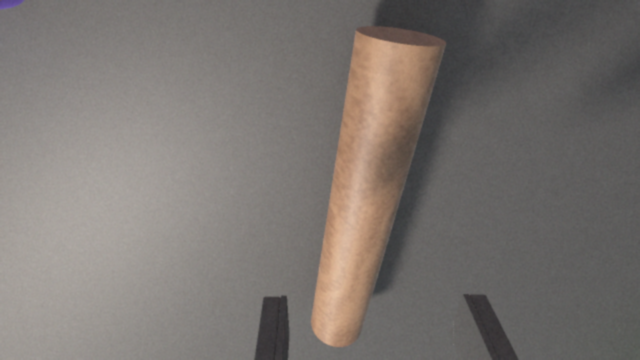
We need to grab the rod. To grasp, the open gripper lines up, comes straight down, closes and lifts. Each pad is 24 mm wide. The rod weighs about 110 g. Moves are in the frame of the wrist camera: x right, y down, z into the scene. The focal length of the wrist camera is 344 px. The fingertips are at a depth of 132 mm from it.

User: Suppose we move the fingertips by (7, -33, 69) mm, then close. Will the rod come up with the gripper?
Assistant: Yes.

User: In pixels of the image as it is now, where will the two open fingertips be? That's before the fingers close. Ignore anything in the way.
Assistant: (311, 211) and (420, 210)
